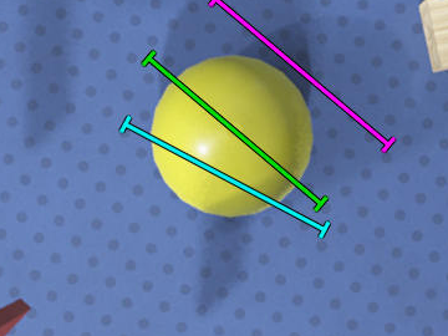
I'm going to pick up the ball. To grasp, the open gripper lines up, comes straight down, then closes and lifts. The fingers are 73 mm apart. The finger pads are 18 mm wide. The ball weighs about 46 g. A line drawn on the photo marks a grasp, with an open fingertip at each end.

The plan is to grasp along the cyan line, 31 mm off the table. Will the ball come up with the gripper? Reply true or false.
true
